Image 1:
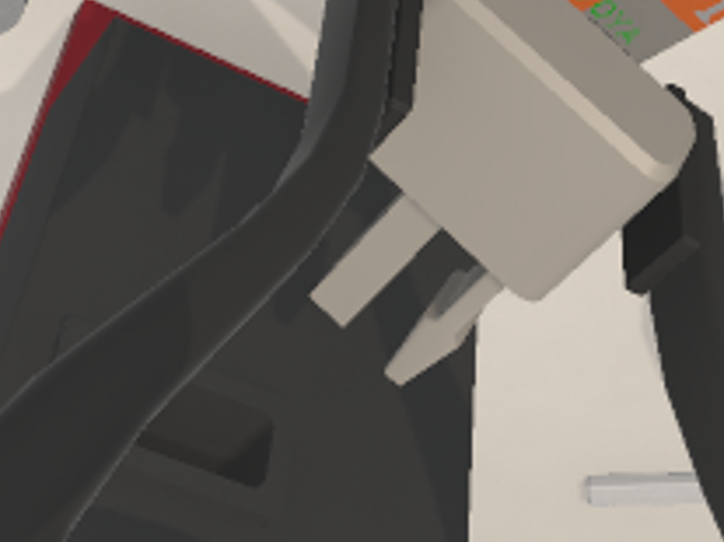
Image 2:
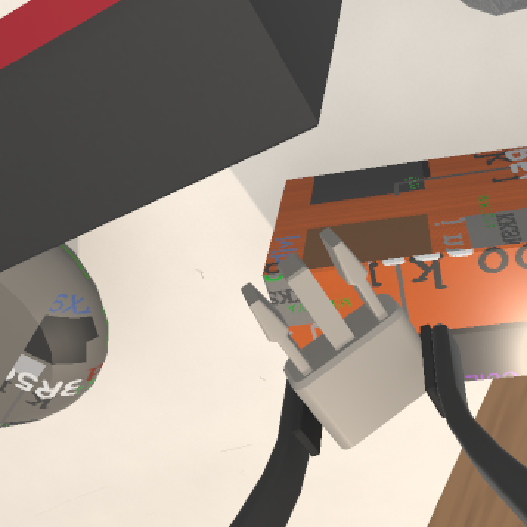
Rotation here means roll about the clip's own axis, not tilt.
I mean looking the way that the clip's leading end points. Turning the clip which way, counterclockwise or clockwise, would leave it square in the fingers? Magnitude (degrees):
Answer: counterclockwise, 26°
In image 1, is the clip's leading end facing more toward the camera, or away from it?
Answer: away
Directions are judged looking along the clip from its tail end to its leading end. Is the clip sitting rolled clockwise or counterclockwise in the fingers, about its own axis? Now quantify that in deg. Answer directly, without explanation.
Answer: clockwise, 26°
